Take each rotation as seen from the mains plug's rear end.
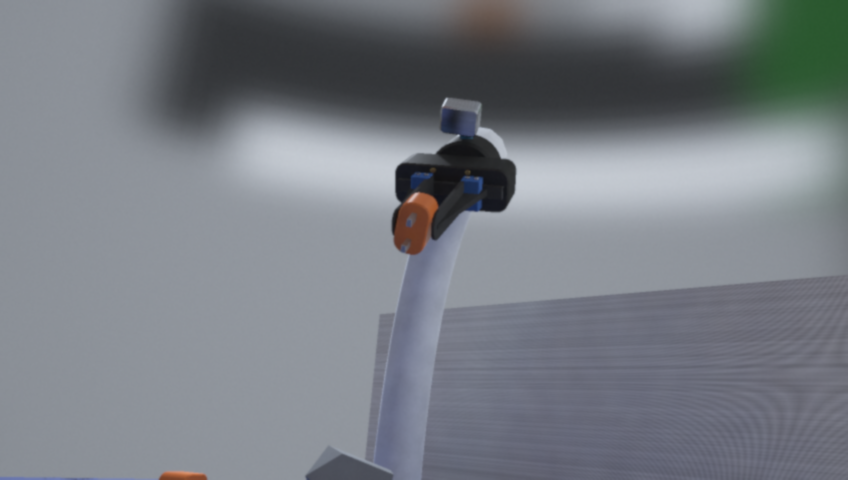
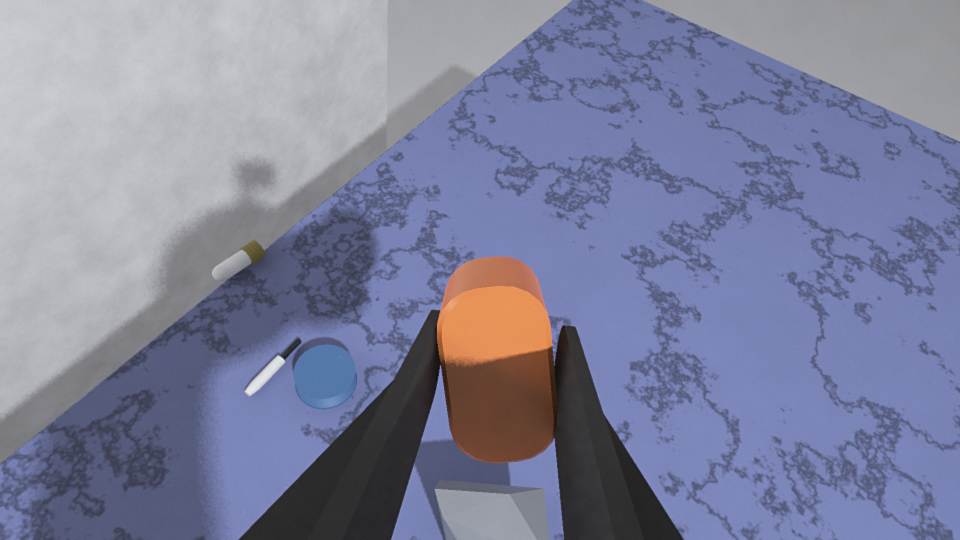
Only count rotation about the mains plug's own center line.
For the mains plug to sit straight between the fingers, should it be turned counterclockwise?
No
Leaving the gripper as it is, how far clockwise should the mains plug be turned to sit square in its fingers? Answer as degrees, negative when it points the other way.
12
